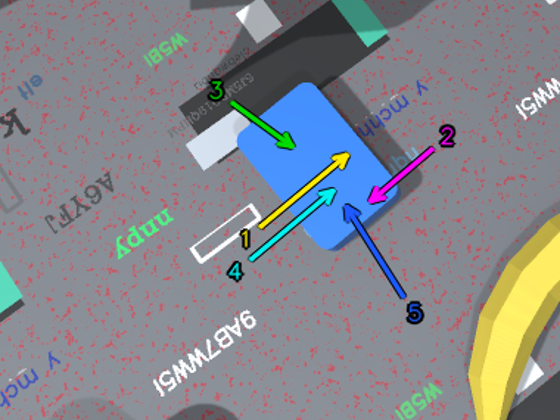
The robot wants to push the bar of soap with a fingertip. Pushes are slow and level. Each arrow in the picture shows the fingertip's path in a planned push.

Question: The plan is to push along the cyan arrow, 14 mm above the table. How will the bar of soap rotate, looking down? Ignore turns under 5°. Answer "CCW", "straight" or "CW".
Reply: CCW
